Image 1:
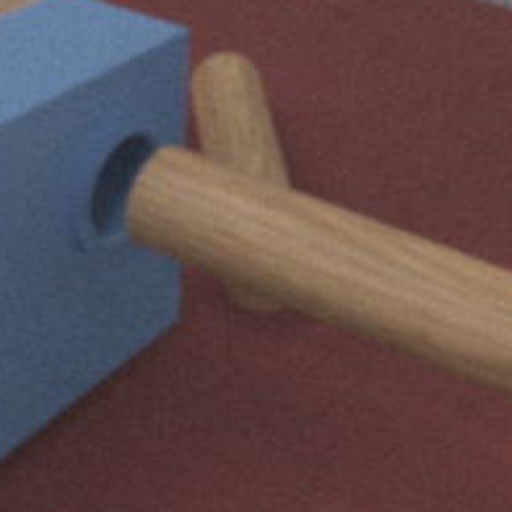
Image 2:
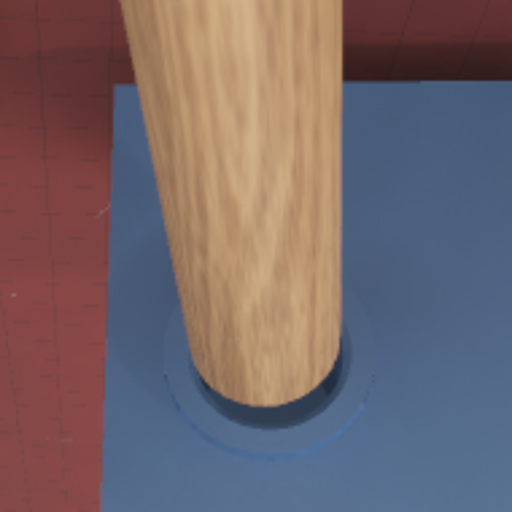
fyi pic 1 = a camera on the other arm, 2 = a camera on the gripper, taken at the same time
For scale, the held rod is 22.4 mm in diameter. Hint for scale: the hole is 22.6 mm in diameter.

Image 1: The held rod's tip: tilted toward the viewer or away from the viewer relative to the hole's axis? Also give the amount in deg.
4° toward
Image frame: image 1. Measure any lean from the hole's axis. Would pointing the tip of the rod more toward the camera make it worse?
Yes
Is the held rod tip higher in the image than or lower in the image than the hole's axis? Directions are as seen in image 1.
Higher
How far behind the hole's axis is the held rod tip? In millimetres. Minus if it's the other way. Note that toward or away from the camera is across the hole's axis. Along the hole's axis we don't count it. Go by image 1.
0.5
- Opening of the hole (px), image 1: [127, 187]
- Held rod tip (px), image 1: [156, 195]
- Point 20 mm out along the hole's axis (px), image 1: [204, 216]
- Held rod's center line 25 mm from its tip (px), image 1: [258, 235]
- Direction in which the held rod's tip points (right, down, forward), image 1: [-0.89, -0.30, 0.33]
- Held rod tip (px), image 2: [264, 335]
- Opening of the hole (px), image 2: [269, 350]
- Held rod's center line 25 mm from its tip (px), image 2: [256, 257]
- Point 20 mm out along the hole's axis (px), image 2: [271, 299]
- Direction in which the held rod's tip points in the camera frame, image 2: [0.07, 0.48, 0.87]
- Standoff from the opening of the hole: 7.1 mm
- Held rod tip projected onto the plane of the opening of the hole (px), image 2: [263, 352]
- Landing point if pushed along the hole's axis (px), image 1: [129, 185]
